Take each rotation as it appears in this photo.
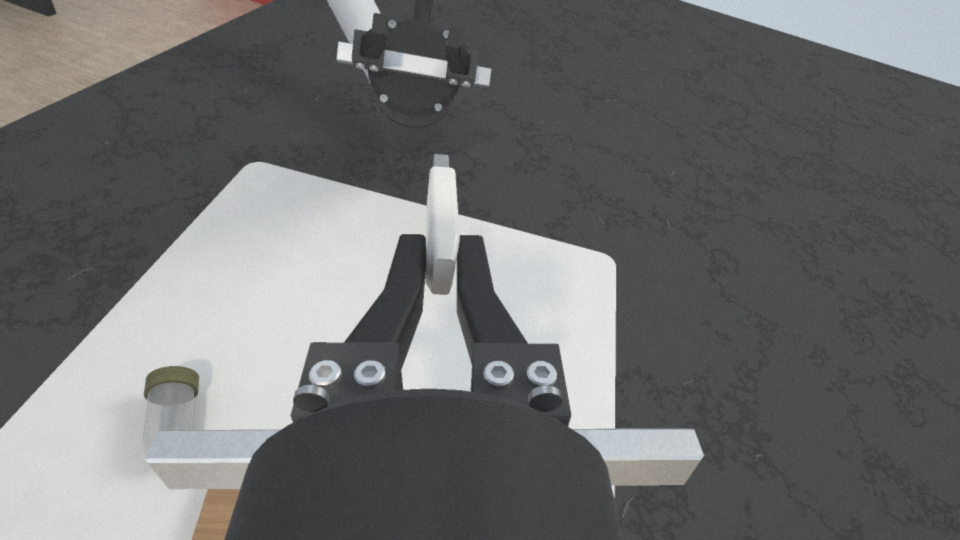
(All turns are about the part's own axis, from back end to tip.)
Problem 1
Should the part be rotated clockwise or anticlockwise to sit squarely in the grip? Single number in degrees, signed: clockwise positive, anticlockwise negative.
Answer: -5.9
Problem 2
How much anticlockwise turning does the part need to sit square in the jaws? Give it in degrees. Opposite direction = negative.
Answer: 5.9
